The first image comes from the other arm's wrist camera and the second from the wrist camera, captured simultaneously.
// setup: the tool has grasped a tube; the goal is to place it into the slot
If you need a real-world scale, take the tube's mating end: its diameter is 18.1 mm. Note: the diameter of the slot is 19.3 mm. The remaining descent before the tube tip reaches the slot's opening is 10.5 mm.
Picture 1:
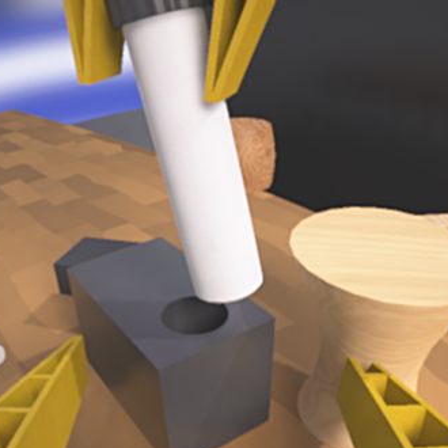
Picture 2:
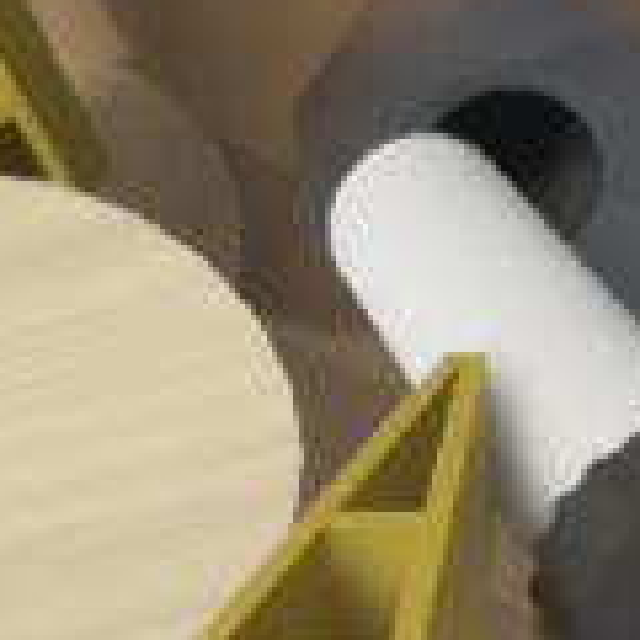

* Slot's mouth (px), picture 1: (194, 314)
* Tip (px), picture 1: (229, 286)
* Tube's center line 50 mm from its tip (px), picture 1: (183, 100)
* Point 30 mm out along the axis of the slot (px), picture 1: (188, 216)
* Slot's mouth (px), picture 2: (511, 177)
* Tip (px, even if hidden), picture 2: (419, 221)
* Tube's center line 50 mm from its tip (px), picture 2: (586, 438)
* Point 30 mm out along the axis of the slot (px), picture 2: (543, 288)
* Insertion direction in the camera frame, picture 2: [-0.19, -0.47, 0.86]
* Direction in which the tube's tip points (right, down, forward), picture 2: [-0.38, -0.44, 0.81]
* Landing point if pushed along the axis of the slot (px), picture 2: (413, 184)
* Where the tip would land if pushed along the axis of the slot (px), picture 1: (229, 318)
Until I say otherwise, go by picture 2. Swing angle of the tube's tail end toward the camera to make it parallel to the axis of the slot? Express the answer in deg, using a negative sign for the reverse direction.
2
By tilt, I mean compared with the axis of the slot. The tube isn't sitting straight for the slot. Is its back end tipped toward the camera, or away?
Away
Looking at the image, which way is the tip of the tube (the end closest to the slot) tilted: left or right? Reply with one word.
left
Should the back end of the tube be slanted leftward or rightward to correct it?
It should be slanted leftward.
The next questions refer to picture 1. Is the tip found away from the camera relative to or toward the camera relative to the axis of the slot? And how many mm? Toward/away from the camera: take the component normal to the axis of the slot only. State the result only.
Toward, 2.9 mm
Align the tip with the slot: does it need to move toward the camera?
No
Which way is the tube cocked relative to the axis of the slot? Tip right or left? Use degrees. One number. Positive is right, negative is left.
11
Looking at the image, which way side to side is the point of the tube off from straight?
Right
